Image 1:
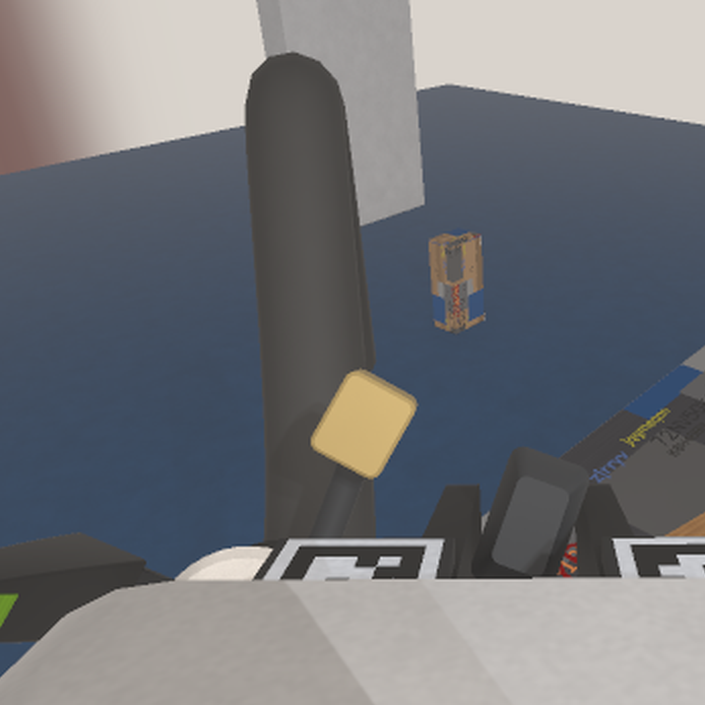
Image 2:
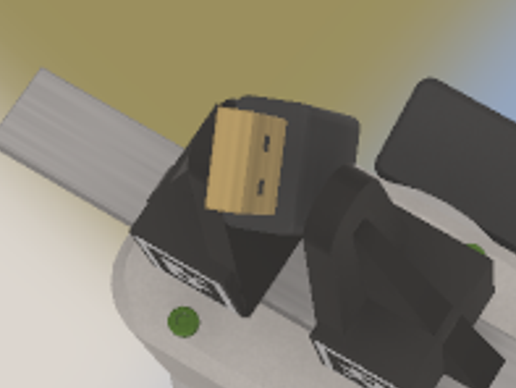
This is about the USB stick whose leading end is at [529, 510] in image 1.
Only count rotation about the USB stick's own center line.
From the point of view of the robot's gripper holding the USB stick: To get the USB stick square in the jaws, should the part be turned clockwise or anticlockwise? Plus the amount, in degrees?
19.9° anticlockwise
